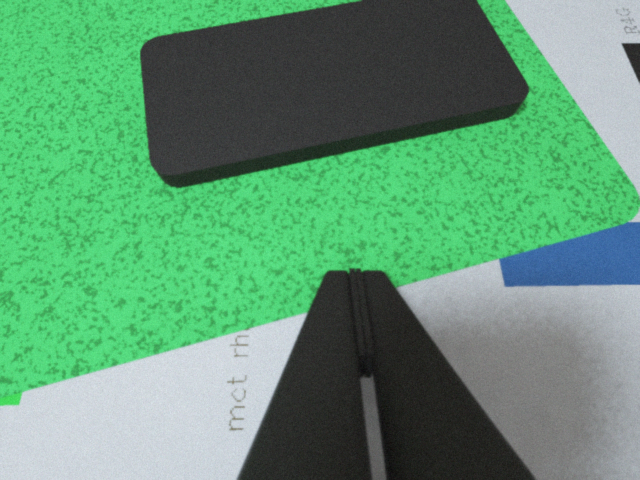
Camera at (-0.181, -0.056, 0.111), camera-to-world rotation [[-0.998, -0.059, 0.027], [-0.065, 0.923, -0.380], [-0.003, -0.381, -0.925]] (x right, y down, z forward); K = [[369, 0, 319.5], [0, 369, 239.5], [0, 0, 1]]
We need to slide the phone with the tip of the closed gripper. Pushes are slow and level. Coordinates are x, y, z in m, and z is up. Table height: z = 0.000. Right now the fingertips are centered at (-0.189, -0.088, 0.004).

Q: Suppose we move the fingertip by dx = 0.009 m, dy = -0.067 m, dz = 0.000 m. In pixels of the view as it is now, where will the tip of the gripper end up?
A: (336, 103)

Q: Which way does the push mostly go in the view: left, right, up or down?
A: up

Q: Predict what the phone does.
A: It slides along with almost no turn.
